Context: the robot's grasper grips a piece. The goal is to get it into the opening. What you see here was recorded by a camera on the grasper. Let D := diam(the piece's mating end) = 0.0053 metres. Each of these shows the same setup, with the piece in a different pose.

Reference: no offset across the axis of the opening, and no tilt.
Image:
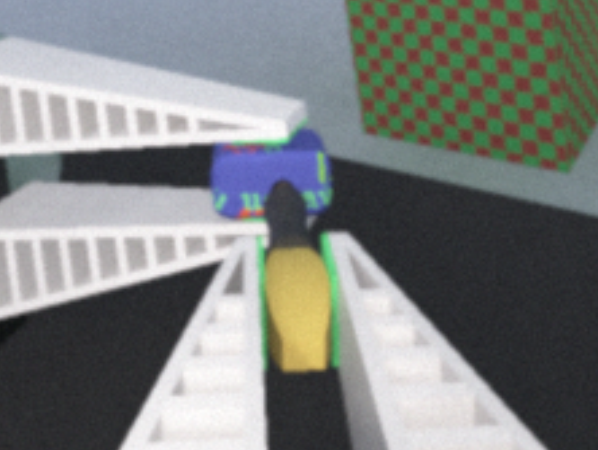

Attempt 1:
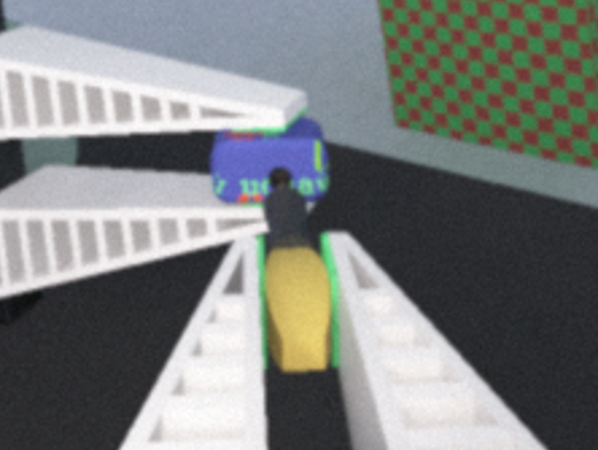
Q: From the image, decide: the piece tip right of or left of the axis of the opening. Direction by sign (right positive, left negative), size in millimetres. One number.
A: 0.7
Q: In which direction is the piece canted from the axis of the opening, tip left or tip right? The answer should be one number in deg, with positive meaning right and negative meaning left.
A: -2.8
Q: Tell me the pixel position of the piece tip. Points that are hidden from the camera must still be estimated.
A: (283, 195)

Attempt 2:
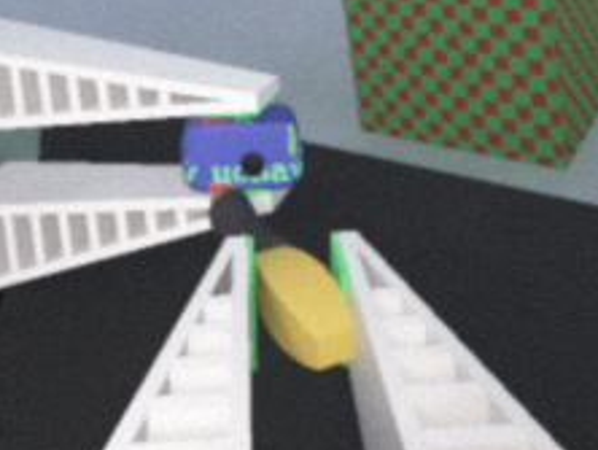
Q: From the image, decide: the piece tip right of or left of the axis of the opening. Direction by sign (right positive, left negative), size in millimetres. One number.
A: -7.4
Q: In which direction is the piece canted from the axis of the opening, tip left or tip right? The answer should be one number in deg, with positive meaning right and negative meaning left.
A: -20.9
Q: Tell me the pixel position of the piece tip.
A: (220, 199)
